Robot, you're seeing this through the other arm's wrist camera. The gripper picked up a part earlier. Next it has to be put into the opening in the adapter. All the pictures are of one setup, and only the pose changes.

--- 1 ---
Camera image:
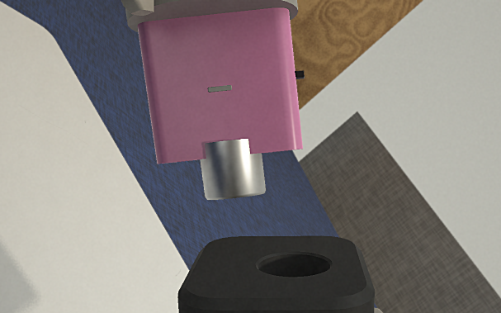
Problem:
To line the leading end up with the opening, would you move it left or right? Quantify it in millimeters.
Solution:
Right, 11.5 mm
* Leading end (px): (235, 196)

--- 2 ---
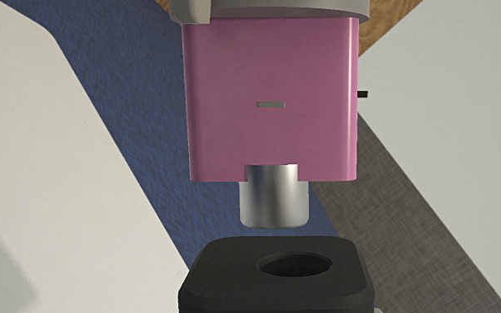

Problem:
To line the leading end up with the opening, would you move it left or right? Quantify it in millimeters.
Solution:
Right, 3.6 mm
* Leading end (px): (274, 221)

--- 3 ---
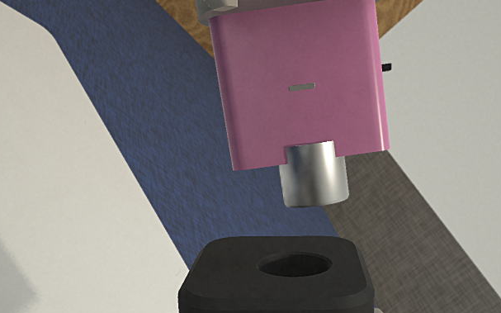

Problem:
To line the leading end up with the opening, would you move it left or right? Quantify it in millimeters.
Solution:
Left, 4.5 mm
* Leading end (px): (316, 201)

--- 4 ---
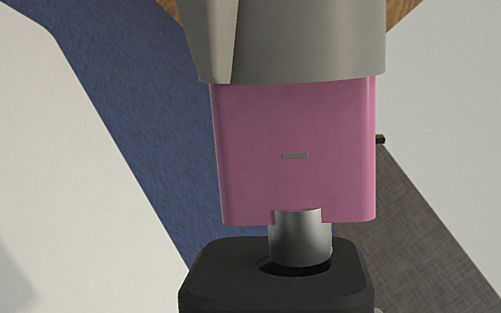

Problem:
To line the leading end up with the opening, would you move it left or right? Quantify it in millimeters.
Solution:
Left, 1.4 mm
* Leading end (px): (300, 255)

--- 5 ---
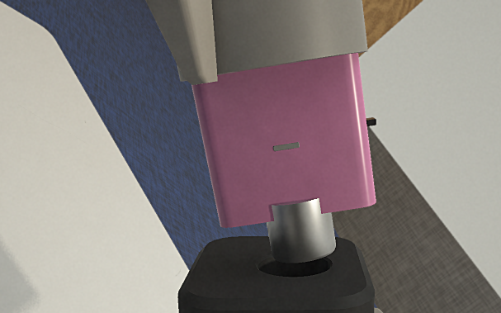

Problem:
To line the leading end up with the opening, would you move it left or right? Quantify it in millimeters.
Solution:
Left, 2.1 mm
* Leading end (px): (304, 252)

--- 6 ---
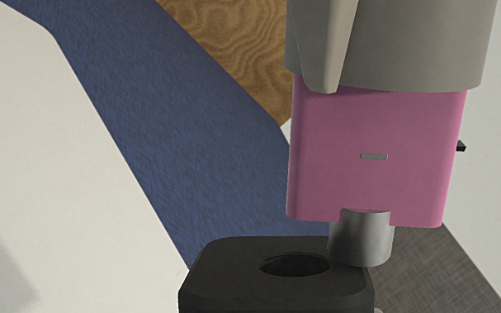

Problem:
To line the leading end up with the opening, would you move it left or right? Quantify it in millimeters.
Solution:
Left, 12.8 mm
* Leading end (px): (358, 252)

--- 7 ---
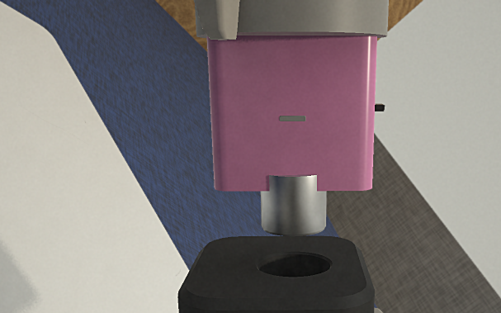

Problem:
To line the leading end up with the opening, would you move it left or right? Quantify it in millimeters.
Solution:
0.0 mm
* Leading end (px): (293, 227)

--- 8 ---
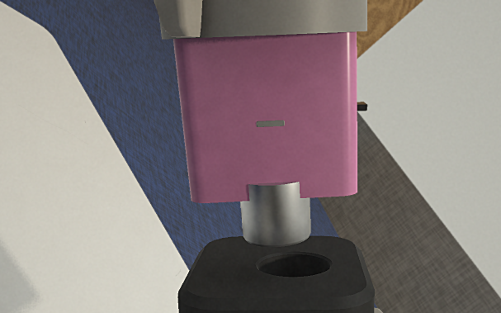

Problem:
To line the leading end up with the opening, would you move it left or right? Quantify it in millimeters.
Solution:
Right, 3.2 mm
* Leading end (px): (277, 235)
